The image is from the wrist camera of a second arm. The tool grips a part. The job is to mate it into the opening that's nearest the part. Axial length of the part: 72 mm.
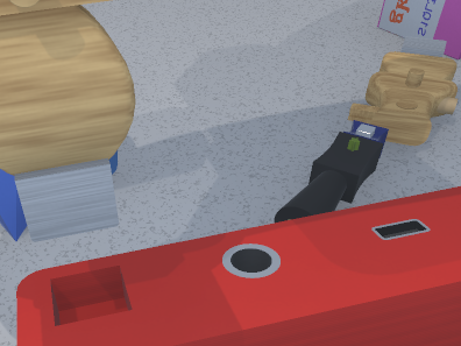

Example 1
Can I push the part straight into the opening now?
Yes. It's lined up and straight, so guide it straight in.
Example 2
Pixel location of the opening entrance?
(89, 293)
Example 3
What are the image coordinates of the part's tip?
(72, 213)
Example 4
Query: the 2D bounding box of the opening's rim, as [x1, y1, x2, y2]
[50, 265, 132, 326]
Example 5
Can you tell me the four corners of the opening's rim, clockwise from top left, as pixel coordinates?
(50, 279), (119, 265), (132, 309), (54, 326)
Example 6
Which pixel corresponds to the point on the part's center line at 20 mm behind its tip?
(53, 124)
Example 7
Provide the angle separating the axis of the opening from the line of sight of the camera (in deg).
51.2
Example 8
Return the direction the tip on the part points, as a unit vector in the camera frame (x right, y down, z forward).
[0.08, 0.79, 0.61]
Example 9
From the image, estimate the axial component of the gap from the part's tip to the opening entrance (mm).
22.8
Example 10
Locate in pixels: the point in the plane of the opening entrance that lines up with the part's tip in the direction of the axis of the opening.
(89, 293)
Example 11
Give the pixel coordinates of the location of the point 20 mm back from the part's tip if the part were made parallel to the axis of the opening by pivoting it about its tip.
(53, 124)
